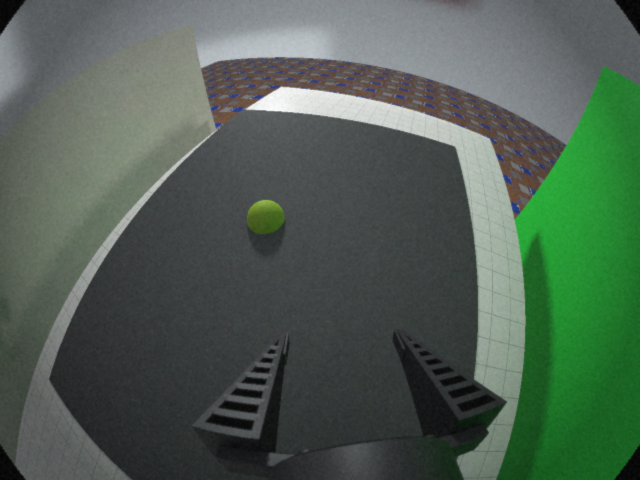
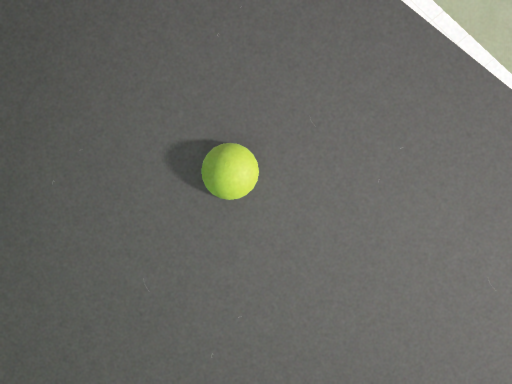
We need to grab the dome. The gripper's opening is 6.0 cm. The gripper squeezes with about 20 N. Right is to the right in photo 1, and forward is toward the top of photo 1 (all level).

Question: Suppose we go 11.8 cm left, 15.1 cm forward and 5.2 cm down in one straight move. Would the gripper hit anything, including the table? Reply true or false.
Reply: true
